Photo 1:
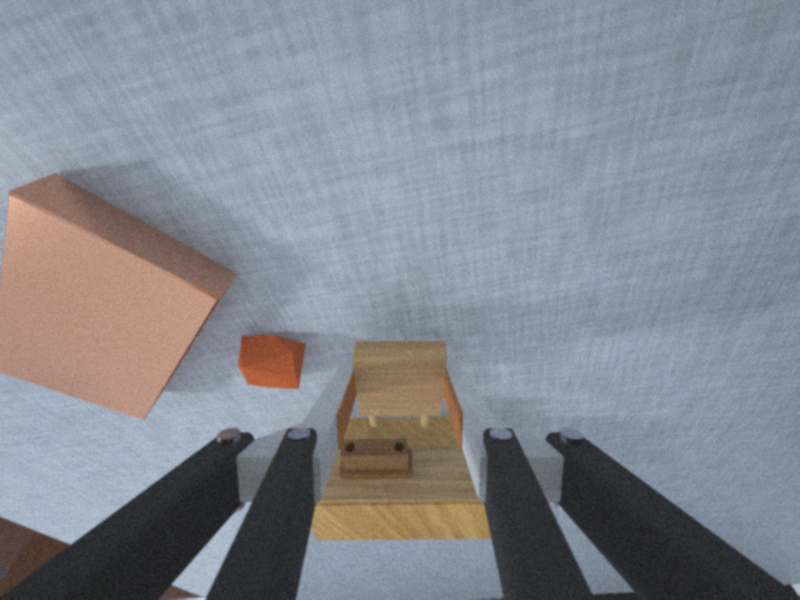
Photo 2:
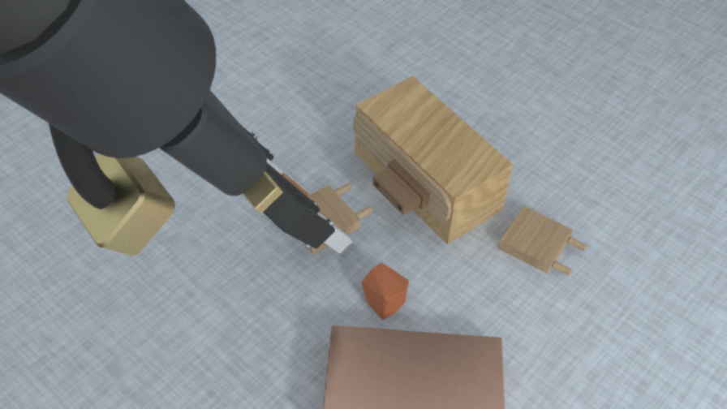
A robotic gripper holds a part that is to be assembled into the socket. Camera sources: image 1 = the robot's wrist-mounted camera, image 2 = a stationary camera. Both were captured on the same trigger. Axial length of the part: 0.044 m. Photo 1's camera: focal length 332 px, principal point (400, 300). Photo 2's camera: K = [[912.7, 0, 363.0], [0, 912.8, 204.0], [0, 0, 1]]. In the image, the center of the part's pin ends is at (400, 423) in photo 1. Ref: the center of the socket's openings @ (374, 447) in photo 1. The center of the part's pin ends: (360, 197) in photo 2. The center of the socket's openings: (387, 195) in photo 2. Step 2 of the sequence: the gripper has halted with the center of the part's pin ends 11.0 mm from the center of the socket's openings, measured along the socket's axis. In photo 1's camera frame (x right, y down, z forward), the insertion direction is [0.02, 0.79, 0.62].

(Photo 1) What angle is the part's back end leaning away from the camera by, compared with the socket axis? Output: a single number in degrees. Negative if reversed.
1
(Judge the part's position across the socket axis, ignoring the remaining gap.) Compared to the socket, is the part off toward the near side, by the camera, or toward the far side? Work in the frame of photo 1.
Toward the far side, 2.9 mm.
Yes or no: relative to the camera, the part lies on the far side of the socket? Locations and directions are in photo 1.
Yes
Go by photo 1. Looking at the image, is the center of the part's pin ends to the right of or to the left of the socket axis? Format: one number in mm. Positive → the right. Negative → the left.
11.6
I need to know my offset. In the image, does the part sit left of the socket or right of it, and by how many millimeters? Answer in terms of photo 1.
Right of it, 11.6 mm
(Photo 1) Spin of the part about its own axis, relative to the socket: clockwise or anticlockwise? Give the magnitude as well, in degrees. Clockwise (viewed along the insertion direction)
0 degrees
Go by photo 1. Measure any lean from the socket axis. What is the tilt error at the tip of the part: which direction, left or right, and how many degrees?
Left, 2°
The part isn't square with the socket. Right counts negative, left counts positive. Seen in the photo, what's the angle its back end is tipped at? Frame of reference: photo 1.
-2°
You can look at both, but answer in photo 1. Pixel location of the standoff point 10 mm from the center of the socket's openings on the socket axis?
(372, 434)
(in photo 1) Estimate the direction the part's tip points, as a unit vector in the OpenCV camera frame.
[0.00, 0.80, 0.60]
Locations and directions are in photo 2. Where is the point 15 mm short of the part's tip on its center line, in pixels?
(339, 208)
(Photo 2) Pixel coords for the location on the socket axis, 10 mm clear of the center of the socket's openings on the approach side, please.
(374, 203)
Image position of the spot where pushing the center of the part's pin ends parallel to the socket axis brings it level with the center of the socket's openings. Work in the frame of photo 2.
(375, 188)
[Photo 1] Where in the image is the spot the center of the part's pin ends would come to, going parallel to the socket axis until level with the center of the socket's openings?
(400, 437)
